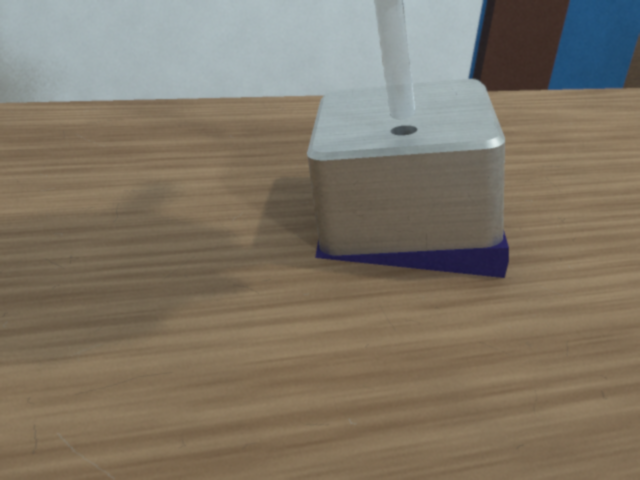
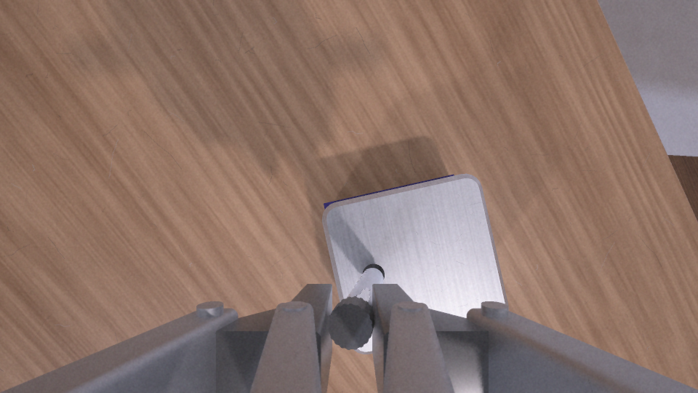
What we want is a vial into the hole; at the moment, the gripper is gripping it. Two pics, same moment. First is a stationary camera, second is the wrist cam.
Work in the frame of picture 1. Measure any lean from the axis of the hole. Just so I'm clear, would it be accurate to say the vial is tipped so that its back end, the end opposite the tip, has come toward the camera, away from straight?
Yes
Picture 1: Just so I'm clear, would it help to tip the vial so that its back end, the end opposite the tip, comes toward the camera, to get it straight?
No
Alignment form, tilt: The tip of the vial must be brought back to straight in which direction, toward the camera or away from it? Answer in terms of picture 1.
The tip must be brought back 8° toward the camera.
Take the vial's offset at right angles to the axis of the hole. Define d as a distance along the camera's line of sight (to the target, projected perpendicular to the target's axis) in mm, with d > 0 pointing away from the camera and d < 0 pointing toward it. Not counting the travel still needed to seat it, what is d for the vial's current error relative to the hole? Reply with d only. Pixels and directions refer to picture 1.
-0.6
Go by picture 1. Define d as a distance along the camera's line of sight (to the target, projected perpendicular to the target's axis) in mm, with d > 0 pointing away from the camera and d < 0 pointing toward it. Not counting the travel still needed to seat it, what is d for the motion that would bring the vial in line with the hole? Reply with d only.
0.6
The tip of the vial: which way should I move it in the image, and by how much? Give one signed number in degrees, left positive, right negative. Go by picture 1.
3°
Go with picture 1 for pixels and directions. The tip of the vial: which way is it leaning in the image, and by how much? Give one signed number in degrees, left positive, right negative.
-3°
